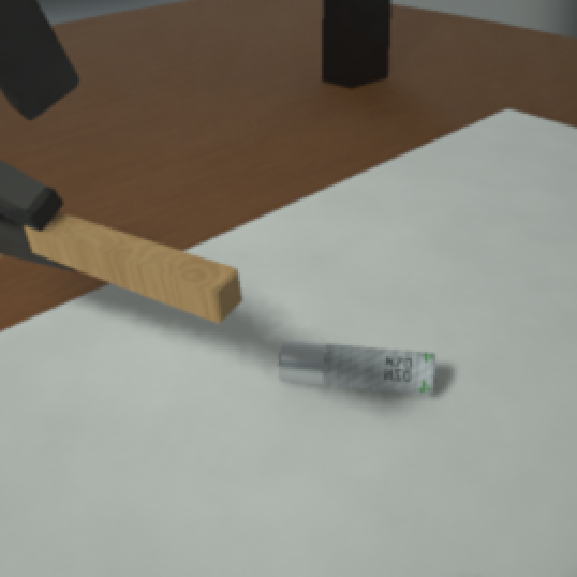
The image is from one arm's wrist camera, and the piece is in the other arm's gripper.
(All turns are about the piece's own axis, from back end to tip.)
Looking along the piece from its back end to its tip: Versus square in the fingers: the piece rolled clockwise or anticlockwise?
Anticlockwise
